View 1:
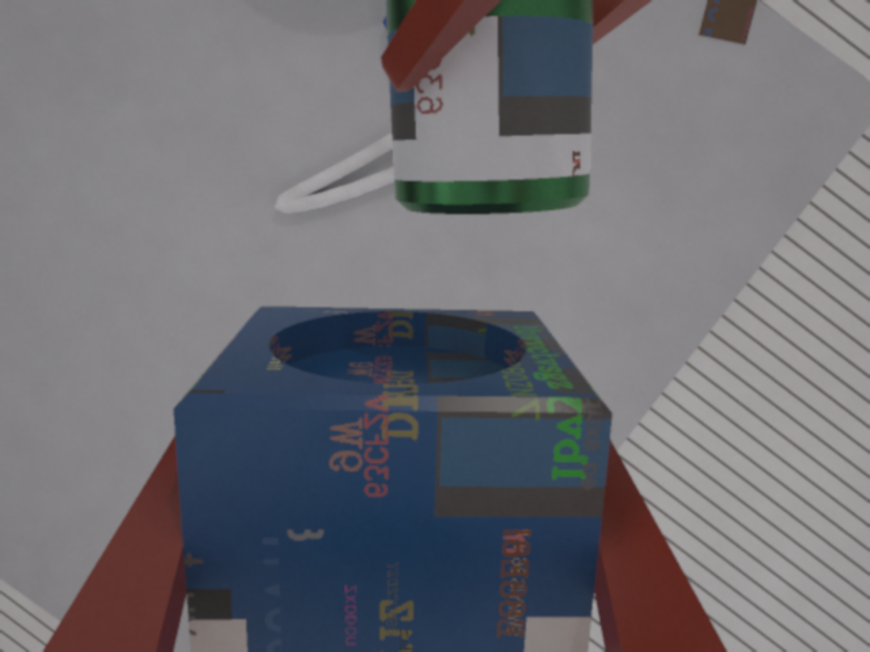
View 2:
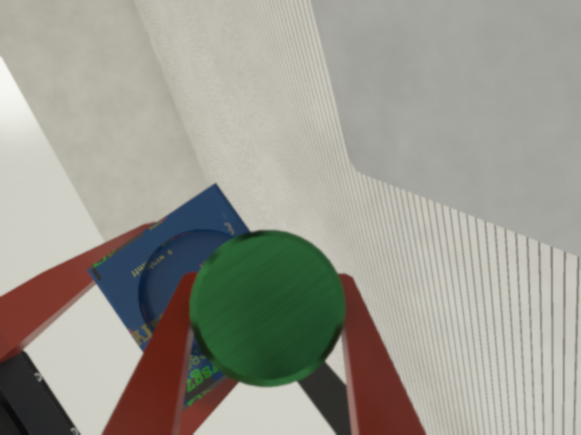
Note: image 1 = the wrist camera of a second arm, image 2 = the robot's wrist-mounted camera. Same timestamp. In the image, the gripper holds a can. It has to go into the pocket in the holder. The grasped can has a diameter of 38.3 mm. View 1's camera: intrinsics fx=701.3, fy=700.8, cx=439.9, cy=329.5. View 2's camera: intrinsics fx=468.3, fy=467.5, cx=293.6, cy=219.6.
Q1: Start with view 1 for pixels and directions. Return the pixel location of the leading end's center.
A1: (491, 205)

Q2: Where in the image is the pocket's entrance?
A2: (399, 341)

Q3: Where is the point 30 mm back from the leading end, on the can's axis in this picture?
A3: (489, 45)

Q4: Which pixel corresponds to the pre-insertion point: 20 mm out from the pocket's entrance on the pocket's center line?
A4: (401, 232)

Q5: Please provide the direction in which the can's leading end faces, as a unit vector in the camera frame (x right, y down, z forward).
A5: [0.03, 0.97, 0.26]

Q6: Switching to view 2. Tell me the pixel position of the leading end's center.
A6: (268, 307)

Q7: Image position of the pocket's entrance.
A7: (202, 291)

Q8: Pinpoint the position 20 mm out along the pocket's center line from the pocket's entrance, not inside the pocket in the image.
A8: (195, 292)

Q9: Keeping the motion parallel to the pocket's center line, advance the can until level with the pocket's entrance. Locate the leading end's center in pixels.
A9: (266, 304)

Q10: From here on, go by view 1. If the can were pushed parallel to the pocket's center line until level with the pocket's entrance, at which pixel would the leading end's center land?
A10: (485, 320)

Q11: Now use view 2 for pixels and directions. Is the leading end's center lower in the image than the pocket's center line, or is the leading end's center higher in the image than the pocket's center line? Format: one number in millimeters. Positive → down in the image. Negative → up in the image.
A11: 5.0

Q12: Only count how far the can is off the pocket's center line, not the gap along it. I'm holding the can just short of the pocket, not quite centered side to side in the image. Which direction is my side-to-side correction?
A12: Leftward.

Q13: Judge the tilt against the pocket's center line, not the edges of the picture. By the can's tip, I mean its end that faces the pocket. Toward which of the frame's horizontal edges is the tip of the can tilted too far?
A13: Toward the bottom edge

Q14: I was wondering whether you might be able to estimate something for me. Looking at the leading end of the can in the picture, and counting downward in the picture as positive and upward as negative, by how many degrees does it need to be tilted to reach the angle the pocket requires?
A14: -3.3°

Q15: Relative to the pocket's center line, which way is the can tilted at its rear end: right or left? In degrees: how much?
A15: Left, 1.7°

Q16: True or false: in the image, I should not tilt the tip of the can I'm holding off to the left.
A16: False

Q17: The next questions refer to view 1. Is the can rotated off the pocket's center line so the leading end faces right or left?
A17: Right

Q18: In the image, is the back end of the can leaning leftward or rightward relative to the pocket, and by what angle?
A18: Leftward, 3.8°
